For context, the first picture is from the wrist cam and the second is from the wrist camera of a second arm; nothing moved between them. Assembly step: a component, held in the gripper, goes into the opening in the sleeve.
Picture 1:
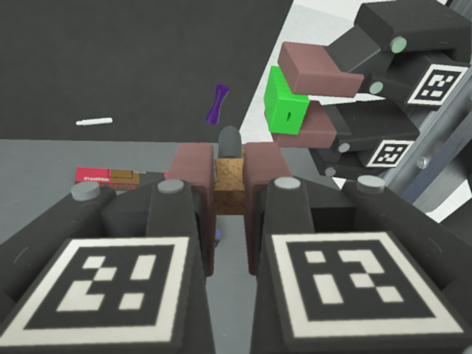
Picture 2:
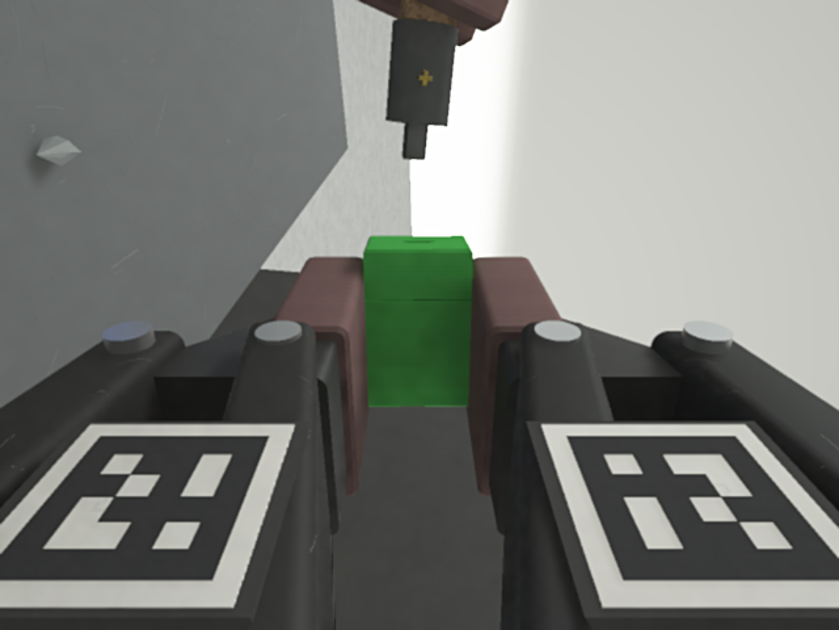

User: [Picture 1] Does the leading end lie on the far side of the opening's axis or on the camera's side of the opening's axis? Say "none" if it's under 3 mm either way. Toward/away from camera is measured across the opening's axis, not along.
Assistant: camera's side
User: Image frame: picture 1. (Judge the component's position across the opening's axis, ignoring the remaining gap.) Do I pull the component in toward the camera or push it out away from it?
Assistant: Push it out away from the camera, 6 mm.
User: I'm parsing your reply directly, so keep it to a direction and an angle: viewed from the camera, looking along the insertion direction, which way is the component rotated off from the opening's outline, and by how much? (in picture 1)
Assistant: counterclockwise 8°
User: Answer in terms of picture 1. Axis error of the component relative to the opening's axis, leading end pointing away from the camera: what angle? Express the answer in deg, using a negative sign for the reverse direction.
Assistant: +6
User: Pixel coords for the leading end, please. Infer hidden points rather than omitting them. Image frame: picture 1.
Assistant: [230, 130]
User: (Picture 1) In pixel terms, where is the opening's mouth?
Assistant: [288, 117]
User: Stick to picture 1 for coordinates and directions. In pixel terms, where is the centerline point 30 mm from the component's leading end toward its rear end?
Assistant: [229, 192]
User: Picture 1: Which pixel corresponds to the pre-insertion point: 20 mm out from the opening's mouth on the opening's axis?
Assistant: [297, 154]
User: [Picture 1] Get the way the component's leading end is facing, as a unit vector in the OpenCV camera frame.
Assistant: [-0.01, -0.66, 0.75]
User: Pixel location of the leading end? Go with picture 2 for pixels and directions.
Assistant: [413, 160]
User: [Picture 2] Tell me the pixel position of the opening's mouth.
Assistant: [417, 241]
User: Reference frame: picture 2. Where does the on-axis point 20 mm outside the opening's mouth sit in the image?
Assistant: [417, 93]
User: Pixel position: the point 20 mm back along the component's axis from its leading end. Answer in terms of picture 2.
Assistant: [424, 35]
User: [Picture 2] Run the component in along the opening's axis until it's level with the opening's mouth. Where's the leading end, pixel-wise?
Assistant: [414, 219]
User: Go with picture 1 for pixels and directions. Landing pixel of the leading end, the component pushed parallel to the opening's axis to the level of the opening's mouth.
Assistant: [229, 112]
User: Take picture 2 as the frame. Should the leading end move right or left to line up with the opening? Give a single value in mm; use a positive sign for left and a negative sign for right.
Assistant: -1
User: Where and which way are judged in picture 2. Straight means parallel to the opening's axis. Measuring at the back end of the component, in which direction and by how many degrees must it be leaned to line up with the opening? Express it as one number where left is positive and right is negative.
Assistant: +5°
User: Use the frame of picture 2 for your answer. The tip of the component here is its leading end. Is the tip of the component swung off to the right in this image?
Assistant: No.
